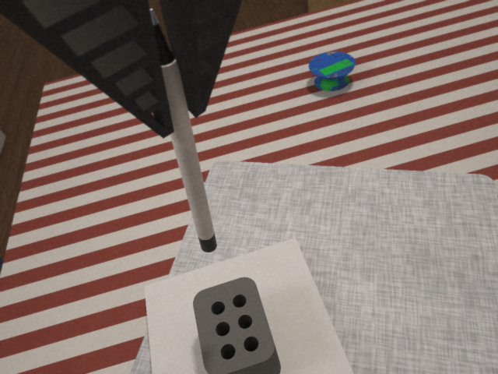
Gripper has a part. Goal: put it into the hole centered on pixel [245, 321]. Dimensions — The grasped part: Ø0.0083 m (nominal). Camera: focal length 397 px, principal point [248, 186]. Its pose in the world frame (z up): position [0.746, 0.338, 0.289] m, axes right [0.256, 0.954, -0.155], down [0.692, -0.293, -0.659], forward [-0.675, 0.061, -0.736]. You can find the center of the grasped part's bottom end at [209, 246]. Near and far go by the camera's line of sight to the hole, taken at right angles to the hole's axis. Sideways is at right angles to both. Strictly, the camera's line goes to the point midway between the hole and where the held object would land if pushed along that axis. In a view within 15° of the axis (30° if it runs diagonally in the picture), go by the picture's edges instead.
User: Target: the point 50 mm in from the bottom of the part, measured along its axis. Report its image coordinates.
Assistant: [193, 180]

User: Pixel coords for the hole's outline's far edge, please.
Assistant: [242, 315]

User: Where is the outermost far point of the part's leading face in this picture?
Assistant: [207, 241]

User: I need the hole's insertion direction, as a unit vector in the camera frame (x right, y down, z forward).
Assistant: [0.16, 0.66, 0.74]

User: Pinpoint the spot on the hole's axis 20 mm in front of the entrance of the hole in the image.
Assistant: [239, 307]

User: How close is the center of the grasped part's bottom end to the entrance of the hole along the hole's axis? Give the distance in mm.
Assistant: 69 mm

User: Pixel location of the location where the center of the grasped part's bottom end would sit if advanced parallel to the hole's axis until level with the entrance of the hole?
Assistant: [234, 306]

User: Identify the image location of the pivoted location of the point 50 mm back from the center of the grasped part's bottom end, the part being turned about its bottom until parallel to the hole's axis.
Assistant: [181, 180]

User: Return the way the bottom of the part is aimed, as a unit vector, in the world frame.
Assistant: [-0.04, -0.09, -1.00]

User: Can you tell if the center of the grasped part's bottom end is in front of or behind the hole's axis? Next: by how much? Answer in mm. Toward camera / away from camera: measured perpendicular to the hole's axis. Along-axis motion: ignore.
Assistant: Behind, 12 mm

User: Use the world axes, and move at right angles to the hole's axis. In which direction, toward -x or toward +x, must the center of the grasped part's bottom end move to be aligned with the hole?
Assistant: +x

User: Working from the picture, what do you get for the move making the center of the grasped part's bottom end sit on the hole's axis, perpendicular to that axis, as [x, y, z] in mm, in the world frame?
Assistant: [12.0, 4.2, 0.0]

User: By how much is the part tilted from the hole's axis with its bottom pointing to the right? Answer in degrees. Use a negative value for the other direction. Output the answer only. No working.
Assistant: -5

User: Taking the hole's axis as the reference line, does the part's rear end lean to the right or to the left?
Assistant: Right

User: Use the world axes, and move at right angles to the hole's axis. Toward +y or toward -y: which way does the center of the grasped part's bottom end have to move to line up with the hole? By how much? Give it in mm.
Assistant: +y, 4 mm

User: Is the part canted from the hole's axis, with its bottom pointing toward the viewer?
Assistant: No
